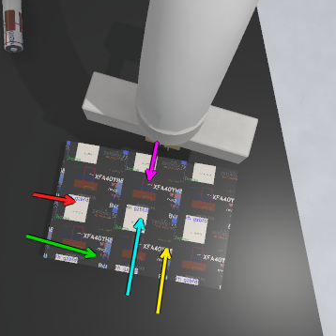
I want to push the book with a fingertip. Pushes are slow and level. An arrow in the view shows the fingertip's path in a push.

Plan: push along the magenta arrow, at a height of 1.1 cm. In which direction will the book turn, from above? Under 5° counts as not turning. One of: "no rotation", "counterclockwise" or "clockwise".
no rotation
